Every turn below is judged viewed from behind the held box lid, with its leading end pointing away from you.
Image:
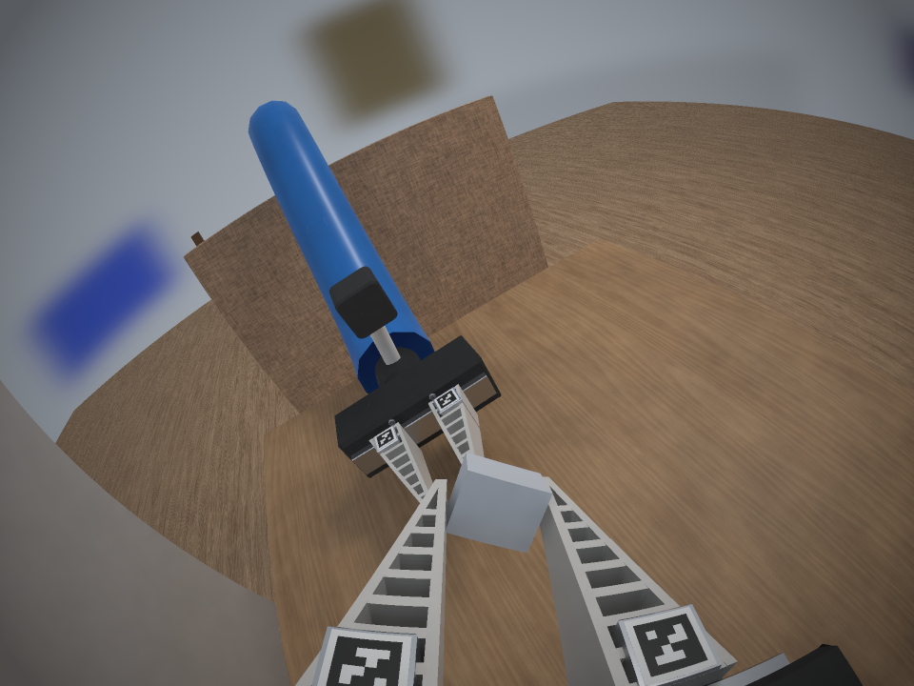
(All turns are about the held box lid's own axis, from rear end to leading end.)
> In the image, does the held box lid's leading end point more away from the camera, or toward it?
away
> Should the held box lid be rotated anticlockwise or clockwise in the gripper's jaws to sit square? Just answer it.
anticlockwise
